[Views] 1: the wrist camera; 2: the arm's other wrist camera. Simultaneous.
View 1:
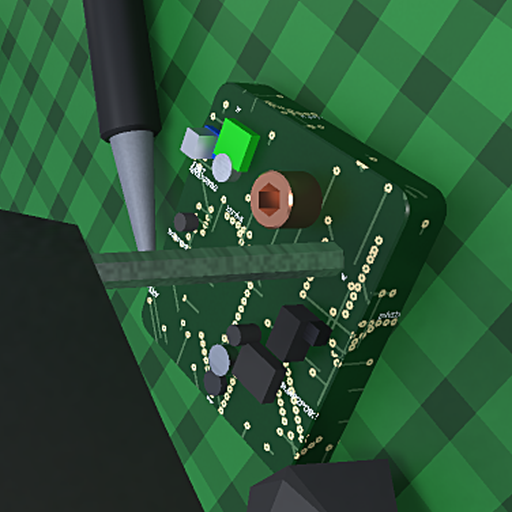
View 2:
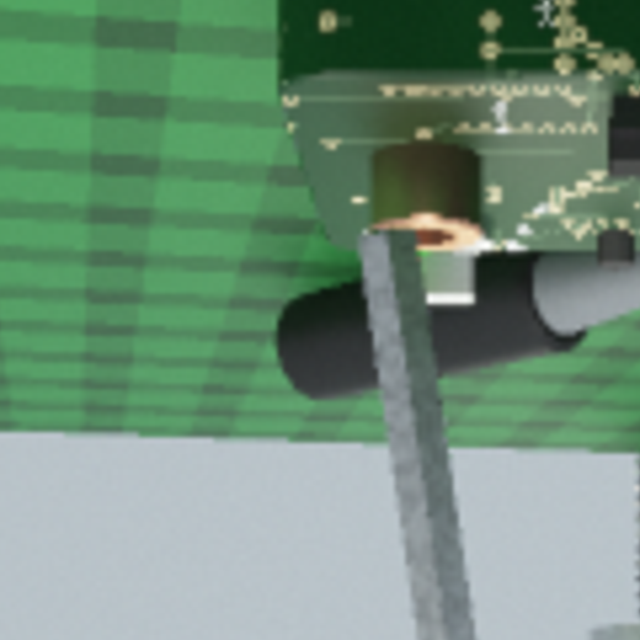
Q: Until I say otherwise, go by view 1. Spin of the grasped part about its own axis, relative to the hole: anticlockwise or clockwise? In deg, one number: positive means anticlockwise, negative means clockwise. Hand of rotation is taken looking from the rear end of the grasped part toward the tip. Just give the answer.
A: 0
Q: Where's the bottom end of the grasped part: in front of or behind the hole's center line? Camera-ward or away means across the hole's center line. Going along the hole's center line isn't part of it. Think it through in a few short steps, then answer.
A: View 1: tip at (336, 258), hole at (269, 199)
View 2: tip at (387, 231), hole at (426, 237)
Let g be the gap along the axis, d the offset away from view 1's camera, and s the offset downward in view 1
s ≈ 10.6 mm
In view 1 it looks -10.6 mm out along the axis: 0.73 g + 0.68 d - 0.03 s = -10.6
In view 2 it looks -0.5 mm out along the axis: 0.96 g + 0.23 d - 0.15 s = -0.5
Solving: g = 6.4 mm, d = -22.0 mm
=> in front
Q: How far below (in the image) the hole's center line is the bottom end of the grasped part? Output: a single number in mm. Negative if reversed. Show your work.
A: Tip at (336, 258), hole at (269, 199)
Gap along the axis ≈ 6.6 mm
Pushed straight in, it lands at (365, 257)
Its miss has a component of 58.8 px toward the bottom of the picture
Scale that way ≈ 5.57 px/mm
Offset = 58.8 / 5.57 = 10.6 mm
=> 10.6
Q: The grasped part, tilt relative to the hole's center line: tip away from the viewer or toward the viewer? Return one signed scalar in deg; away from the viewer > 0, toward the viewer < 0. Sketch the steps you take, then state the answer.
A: If it were straight, the grasped part would be seen about 44° from end-on
It's seen about 57° from end-on
Its rear end leans 57 - 44 = 13° away from the viewer, so its tip points toward the viewer
=> -13
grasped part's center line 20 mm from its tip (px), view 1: (225, 264)
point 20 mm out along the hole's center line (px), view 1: (184, 199)
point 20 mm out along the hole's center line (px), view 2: (426, 436)
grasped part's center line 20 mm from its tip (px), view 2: (420, 460)
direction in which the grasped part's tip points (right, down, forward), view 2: [-0.14, -0.99, -0.04]
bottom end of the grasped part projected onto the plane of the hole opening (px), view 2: (387, 156)
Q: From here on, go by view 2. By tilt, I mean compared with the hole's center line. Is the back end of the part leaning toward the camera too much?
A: No
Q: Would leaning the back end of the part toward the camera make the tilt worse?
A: No
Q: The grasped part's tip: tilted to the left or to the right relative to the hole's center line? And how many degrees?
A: 9° left
